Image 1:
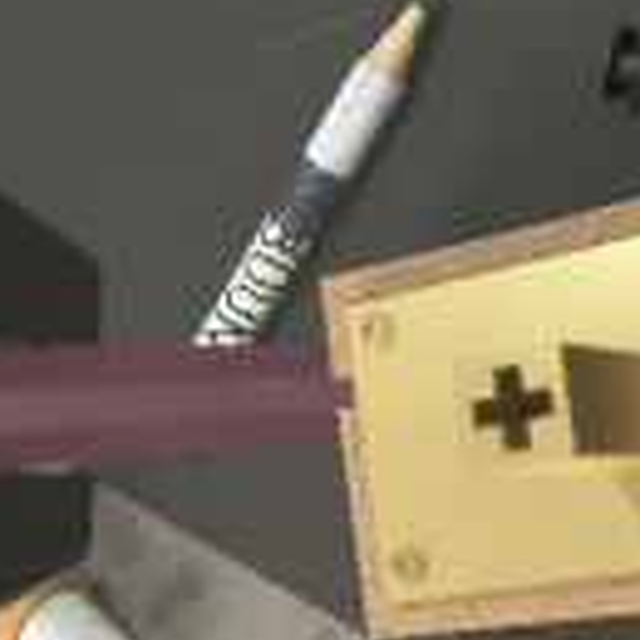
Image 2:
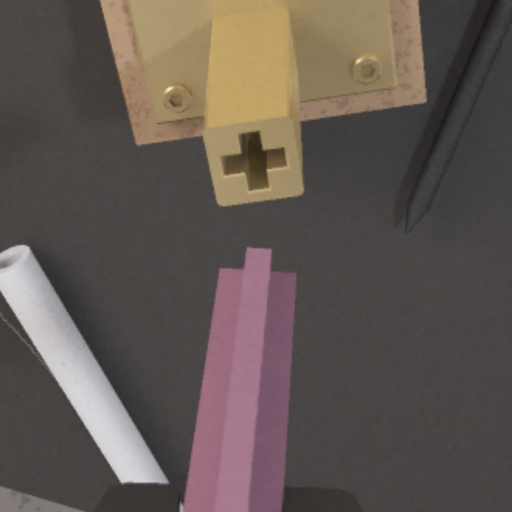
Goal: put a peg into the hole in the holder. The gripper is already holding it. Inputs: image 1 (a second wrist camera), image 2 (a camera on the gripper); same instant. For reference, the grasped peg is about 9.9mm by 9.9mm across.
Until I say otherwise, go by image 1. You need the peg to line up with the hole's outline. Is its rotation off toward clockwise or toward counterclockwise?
It's off toward clockwise.
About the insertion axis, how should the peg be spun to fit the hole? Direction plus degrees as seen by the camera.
CCW 11°
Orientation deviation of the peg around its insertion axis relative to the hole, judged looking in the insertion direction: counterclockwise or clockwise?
clockwise
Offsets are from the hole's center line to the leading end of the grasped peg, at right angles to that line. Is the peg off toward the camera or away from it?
away
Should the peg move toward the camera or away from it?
toward
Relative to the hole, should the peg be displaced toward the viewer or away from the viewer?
Toward the viewer
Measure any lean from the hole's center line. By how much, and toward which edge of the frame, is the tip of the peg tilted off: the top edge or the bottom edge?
3° toward the top edge
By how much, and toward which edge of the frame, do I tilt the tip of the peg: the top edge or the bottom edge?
3° toward the bottom edge
